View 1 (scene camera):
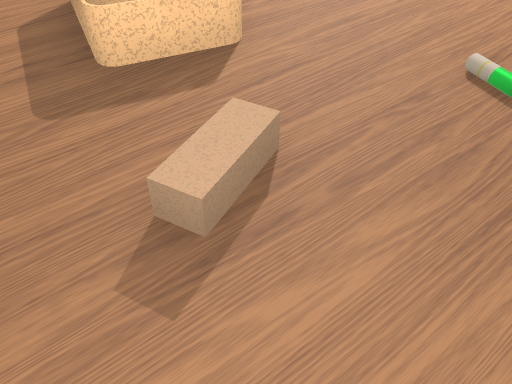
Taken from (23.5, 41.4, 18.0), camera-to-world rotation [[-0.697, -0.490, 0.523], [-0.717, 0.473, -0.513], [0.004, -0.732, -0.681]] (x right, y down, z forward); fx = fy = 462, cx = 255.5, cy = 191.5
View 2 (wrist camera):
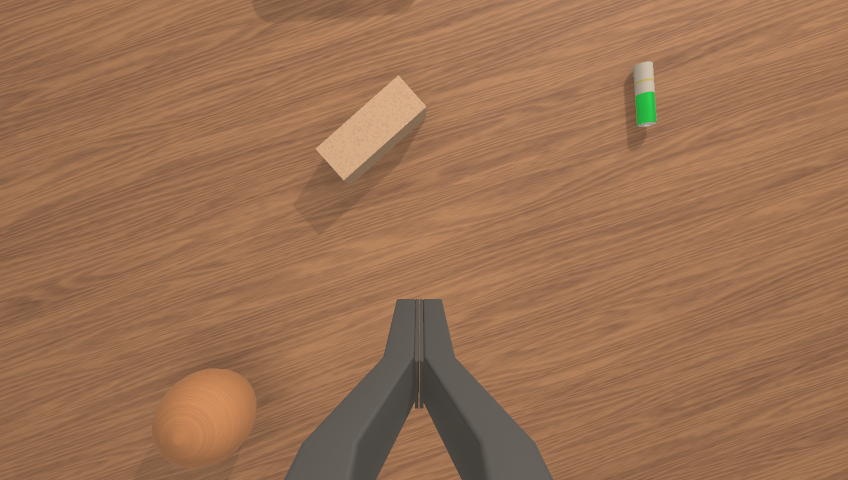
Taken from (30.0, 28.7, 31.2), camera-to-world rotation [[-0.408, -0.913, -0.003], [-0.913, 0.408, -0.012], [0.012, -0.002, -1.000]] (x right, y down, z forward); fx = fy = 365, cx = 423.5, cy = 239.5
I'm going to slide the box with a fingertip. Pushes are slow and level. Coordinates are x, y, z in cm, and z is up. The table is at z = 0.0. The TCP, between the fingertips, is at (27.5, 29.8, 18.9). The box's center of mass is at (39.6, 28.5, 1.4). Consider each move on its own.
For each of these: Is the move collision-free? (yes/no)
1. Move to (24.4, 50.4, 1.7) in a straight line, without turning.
no
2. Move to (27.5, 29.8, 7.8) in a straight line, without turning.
yes
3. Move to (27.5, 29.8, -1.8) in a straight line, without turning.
no
